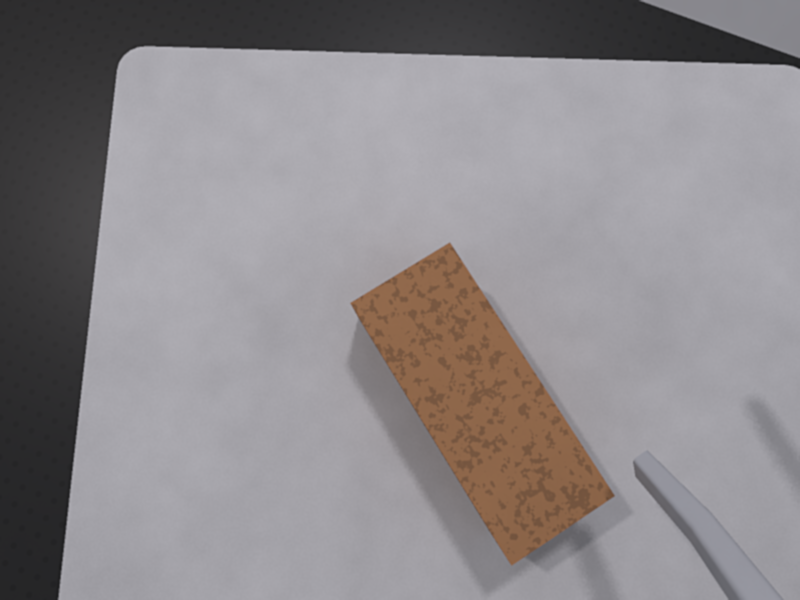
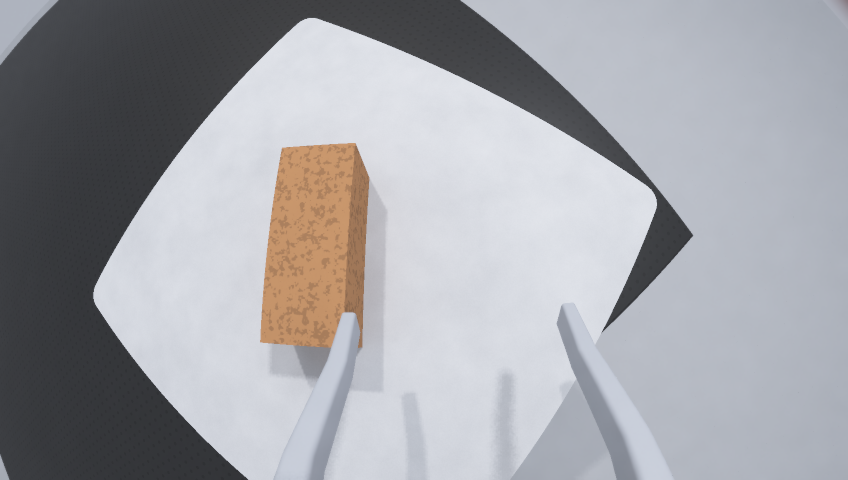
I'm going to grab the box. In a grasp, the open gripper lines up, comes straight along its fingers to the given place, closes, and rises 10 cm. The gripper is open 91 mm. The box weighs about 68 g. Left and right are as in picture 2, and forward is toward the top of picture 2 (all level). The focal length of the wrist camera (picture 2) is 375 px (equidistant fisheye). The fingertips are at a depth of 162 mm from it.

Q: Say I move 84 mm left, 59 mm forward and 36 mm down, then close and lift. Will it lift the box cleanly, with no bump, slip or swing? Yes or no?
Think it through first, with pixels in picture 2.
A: Open fingertips: [245, 226] and [387, 218]
Their height above the table: 35 mm
Way in: clear.
The fingers overlap it by 30 mm from their tips.
Width at the pads: 47 mm
Once gripped, the pads press on it head-on.
Weight: about 68 g
Center of mass: [319, 249]
The pads can hold that.
Answer: Yes
